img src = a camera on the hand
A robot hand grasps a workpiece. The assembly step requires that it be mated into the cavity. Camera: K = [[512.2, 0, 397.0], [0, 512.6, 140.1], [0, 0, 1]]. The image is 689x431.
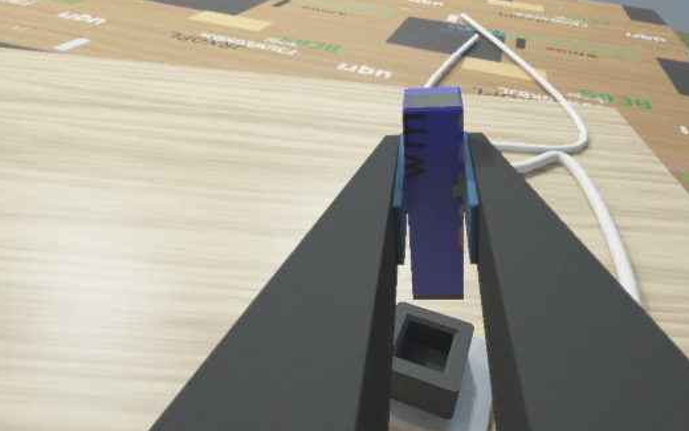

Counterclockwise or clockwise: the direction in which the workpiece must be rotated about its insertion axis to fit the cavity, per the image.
clockwise

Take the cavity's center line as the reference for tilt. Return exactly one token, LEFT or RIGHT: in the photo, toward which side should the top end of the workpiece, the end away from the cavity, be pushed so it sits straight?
RIGHT

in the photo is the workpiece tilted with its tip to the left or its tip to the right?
right
